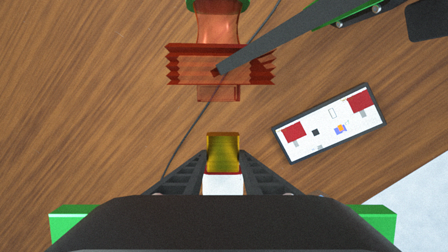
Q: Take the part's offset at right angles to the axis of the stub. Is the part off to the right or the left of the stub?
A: It's off to the left.
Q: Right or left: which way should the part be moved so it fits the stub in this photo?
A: right
